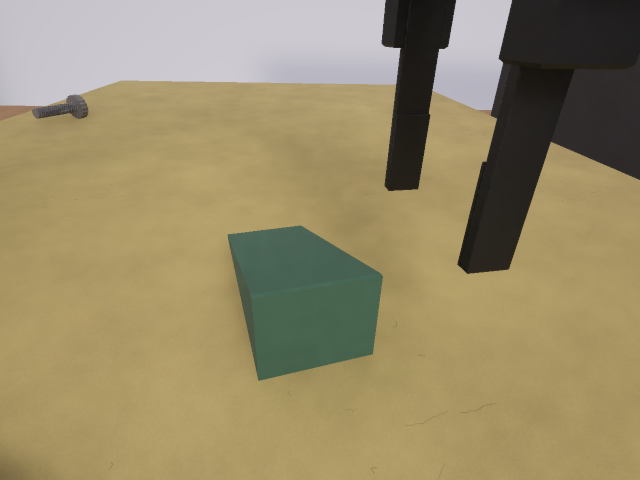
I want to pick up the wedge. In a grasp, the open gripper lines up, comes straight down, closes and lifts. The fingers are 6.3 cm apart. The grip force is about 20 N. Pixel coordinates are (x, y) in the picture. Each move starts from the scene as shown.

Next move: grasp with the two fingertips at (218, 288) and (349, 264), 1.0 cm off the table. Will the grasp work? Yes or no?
Yes

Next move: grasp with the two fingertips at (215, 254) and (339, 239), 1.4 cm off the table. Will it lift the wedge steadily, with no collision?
Yes

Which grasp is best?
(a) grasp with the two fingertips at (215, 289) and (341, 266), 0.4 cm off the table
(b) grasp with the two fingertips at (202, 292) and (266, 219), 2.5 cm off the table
(a)

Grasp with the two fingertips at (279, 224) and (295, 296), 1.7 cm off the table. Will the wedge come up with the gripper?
No

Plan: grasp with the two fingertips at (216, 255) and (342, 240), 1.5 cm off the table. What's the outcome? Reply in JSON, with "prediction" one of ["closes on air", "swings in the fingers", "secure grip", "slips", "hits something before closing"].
{"prediction": "secure grip"}

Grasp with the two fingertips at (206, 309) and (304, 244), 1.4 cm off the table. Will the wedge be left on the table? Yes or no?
Yes

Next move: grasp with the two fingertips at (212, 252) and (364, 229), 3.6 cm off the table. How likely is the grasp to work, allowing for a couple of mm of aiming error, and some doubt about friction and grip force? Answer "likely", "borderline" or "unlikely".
unlikely

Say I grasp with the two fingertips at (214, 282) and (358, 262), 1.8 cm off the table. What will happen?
It's held firmly, and lifts cleanly.

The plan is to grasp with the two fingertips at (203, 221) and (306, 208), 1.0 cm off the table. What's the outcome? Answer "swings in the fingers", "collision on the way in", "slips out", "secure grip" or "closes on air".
closes on air

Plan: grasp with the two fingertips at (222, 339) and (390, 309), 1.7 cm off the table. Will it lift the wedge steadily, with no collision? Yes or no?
Yes
